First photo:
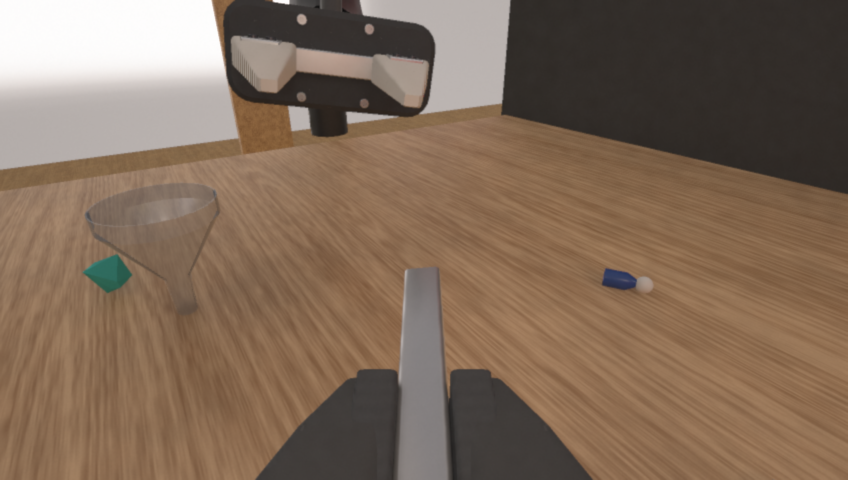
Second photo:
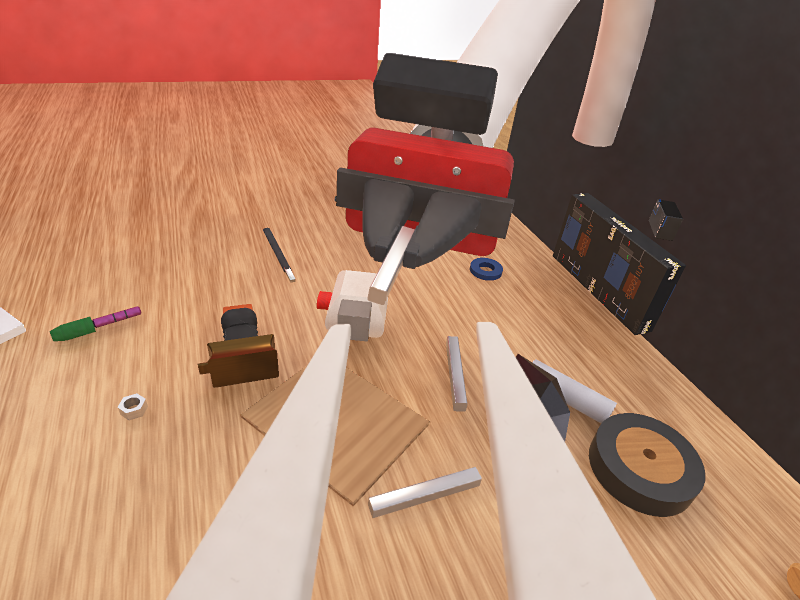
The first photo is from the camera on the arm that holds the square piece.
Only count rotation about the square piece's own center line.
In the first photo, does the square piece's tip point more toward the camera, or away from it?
Away
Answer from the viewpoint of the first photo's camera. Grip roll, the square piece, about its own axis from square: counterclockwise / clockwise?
Counterclockwise
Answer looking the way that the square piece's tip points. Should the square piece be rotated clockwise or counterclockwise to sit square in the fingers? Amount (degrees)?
Clockwise, 6°
